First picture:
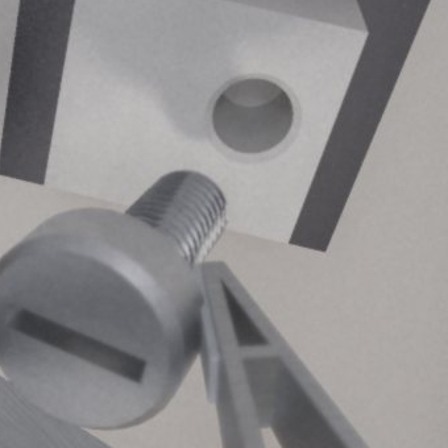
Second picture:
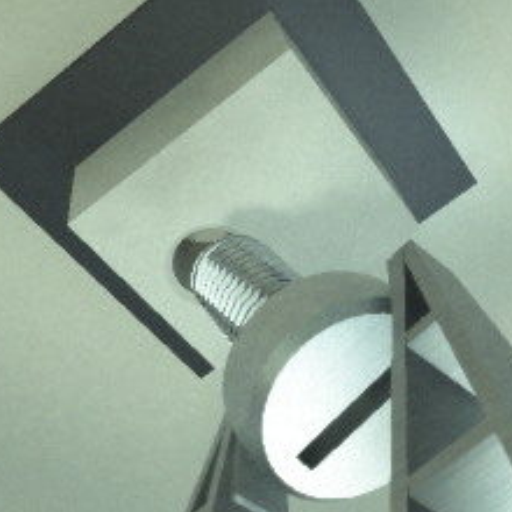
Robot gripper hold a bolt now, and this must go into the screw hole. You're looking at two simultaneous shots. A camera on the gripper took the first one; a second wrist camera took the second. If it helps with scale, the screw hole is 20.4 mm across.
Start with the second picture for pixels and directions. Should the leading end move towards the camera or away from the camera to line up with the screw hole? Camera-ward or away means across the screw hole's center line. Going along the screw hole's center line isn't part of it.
away
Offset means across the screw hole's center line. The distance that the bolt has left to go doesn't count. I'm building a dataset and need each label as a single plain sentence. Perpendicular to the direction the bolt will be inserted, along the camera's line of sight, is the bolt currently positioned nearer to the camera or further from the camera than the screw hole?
It is positioned nearer to the camera.
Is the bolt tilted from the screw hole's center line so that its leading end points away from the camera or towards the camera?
away
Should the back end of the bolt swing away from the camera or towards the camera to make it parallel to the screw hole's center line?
away
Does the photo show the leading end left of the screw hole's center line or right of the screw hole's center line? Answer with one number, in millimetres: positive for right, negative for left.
5
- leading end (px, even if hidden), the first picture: (188, 208)
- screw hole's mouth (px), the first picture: (252, 120)
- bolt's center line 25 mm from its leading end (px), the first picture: (151, 251)
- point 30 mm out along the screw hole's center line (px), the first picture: (252, 172)
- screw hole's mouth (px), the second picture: (211, 266)
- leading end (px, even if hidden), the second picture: (233, 275)
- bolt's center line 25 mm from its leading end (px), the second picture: (274, 318)
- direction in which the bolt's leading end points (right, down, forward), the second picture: [-0.40, -0.42, 0.81]
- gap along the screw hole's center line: 34 mm
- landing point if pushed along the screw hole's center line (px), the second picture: (221, 211)
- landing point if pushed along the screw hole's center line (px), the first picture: (196, 147)
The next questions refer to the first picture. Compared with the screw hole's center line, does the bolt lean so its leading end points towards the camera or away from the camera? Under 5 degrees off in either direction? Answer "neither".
away
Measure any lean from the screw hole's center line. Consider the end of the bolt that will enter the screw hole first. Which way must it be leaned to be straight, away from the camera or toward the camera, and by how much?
Toward the camera, 6°
